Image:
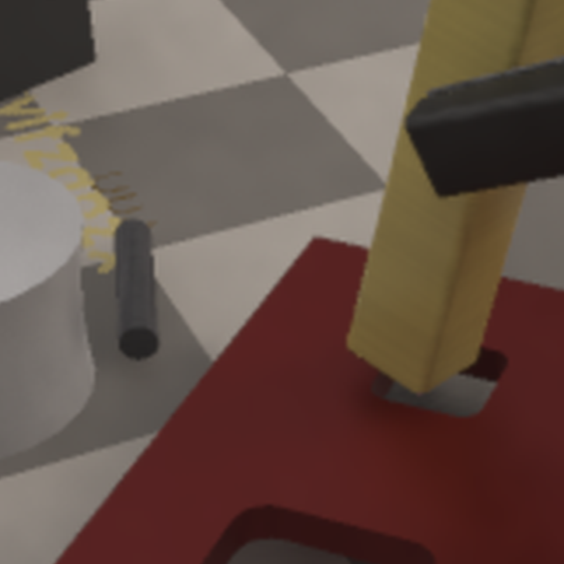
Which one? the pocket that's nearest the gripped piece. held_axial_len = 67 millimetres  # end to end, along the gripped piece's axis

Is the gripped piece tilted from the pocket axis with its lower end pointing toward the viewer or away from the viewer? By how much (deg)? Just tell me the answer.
Away, 0.3 deg
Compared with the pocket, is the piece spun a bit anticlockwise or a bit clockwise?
clockwise
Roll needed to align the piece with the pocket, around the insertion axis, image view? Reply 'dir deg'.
ccw 16.8
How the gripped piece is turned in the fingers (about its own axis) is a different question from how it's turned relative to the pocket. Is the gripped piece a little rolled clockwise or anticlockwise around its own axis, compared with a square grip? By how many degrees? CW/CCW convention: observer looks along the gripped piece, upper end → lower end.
Clockwise, 16.5 deg
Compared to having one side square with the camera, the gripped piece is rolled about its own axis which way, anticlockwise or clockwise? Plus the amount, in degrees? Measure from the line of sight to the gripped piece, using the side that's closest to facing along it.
Clockwise, 29.3 deg
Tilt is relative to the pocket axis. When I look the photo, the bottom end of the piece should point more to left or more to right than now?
right
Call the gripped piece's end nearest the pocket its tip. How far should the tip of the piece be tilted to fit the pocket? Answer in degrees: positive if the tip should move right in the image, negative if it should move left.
+12.4°
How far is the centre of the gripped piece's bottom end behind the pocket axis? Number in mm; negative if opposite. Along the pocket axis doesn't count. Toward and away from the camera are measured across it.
1.4
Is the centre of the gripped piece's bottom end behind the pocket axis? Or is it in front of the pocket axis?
Behind
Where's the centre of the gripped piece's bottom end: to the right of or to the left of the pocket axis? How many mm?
Left, 4.4 mm
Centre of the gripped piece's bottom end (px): (411, 353)
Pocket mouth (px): (440, 373)
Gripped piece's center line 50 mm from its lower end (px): (489, 65)
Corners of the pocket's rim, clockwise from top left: (407, 330), (513, 354), (474, 420), (364, 394)
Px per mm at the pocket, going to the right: 6.6
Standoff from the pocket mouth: 2.8 mm
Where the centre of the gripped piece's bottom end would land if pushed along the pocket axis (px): (411, 368)
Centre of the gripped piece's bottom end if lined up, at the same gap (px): (440, 359)
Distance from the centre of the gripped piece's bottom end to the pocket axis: 4.6 mm
